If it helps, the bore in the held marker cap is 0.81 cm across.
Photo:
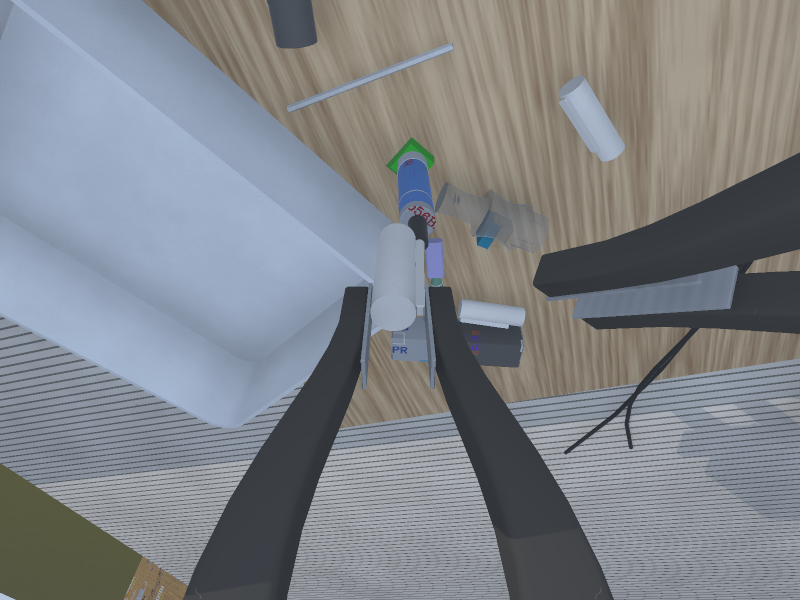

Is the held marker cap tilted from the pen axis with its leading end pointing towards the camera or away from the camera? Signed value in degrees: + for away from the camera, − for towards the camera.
0
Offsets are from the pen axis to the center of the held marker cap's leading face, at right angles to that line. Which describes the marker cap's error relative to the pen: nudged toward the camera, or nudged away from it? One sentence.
It's nudged toward the camera.
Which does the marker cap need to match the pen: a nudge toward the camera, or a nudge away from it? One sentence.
It needs a nudge away from the camera.
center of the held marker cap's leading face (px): x=397, y=239
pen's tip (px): x=420, y=259
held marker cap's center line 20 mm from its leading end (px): x=395, y=273
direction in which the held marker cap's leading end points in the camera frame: [0.03, -0.59, 0.81]
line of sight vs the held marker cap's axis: 29 degrees
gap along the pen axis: 0.0022 m
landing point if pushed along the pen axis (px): x=397, y=236
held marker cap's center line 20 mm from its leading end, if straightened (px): x=397, y=273
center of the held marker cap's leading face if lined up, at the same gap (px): x=421, y=262
